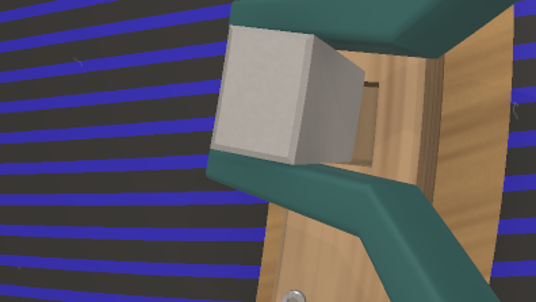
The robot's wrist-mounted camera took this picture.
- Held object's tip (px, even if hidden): (329,111)
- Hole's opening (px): (347,122)
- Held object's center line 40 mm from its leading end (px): (270,95)
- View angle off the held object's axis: 12 degrees
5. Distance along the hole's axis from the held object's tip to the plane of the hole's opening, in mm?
Hard to tell when looking along the axis: roughly 10 to 26 mm. A look from the side would help.
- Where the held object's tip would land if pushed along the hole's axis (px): (348,113)
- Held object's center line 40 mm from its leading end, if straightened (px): (259,105)
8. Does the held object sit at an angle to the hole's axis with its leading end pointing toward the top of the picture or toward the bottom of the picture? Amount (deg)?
Down, 2 degrees
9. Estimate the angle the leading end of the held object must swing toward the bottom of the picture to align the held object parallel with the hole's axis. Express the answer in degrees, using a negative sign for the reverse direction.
-2
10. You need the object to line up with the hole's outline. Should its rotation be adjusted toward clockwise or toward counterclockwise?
It should be adjusted toward counterclockwise.
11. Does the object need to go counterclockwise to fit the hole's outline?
Yes
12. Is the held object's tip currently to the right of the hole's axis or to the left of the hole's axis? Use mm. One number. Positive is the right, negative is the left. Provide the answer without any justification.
0
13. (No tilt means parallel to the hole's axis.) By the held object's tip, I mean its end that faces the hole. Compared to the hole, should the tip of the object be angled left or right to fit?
Right.
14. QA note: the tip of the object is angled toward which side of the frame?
Left
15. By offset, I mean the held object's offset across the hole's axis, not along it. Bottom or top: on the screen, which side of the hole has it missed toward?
top
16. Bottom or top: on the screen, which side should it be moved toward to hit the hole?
bottom
